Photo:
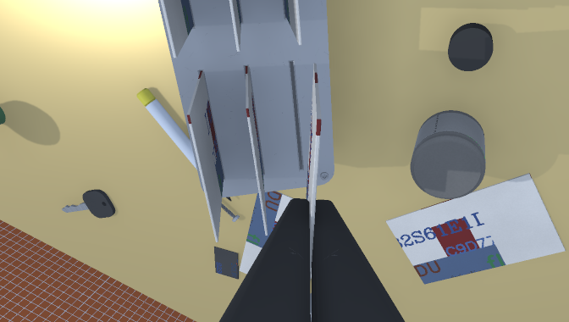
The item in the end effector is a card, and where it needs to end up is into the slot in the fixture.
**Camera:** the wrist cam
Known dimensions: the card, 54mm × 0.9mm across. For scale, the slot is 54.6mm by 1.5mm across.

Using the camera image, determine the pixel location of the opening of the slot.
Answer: (296, 119)

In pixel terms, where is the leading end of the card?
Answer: (310, 133)

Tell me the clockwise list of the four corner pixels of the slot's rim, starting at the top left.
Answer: (289, 63), (293, 63), (302, 168), (299, 168)

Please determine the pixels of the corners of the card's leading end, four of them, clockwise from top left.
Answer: (313, 67), (316, 67), (308, 193), (306, 193)

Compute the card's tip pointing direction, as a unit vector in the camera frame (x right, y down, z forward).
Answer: [0.00, -0.39, 0.92]

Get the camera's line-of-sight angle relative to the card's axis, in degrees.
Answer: 16°

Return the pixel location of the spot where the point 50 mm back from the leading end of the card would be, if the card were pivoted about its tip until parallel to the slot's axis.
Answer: (332, 200)

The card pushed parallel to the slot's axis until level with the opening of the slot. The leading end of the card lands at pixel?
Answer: (300, 102)

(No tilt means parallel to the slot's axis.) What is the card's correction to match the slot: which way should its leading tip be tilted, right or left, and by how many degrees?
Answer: Left, 5 degrees

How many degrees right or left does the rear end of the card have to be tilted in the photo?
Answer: 5° right.

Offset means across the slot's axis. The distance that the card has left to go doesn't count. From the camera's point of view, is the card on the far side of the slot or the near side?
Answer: The near side

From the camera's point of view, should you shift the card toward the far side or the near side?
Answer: The far side

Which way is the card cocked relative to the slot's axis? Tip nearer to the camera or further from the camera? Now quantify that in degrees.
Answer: Further, 10°

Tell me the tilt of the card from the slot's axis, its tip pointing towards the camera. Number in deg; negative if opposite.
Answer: -10

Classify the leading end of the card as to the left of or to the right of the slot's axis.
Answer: Right

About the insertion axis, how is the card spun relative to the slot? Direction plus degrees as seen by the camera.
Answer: CW 8°

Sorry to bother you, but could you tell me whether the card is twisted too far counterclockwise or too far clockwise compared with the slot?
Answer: Clockwise
